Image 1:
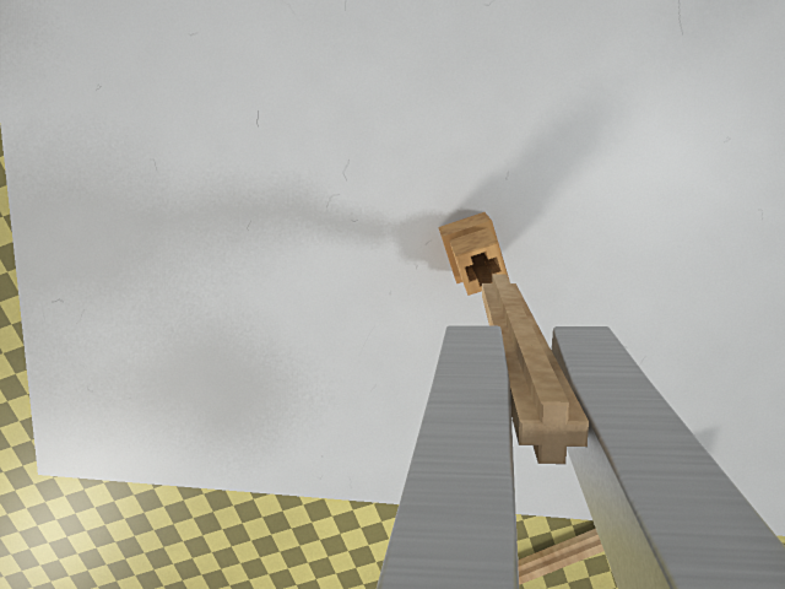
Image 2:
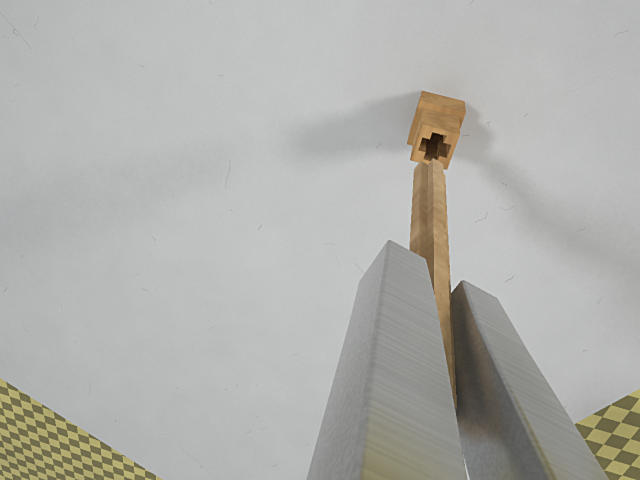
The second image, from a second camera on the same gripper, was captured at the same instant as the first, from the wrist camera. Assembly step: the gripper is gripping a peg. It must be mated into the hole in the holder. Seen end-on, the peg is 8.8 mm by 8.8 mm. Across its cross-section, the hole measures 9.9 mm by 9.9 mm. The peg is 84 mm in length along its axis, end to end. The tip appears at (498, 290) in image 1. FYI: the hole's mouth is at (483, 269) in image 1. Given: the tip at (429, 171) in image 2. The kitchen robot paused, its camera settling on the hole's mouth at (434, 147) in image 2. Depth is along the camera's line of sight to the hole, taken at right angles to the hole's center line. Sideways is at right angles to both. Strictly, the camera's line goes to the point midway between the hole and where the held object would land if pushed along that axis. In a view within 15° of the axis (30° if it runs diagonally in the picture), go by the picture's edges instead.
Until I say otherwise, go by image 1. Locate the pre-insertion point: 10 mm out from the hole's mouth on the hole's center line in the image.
(488, 278)

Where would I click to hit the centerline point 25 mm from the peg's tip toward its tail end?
(508, 314)

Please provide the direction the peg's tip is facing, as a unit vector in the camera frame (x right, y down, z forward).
[0.11, -0.23, 0.97]

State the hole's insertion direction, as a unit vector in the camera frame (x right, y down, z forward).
[0.02, -0.30, 0.95]

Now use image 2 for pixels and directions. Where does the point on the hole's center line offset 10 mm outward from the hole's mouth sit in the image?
(433, 158)

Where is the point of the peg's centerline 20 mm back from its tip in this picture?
(429, 206)

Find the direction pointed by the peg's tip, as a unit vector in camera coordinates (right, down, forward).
[0.19, -0.58, 0.79]

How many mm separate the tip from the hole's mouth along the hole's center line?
22 mm

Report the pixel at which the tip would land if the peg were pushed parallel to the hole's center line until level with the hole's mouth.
(431, 147)

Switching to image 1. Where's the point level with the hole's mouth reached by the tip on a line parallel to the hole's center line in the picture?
(486, 268)

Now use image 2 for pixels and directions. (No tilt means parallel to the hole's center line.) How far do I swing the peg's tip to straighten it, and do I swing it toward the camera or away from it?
6°, away from the camera

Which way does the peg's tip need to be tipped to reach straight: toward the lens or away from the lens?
Away from the lens, by 6°.

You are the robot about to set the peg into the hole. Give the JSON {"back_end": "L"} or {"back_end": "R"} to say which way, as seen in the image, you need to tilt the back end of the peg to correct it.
{"back_end": "L"}

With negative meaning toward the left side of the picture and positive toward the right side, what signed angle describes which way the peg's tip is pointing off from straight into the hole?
-2°

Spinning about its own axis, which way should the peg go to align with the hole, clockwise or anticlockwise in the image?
It should go anticlockwise.

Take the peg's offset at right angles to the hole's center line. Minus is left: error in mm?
-1 mm

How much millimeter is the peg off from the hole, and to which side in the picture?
1 mm to the left

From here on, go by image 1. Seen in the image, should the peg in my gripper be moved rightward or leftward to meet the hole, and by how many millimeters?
Leftward, 1 mm

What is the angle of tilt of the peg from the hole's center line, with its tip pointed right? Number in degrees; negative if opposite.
2
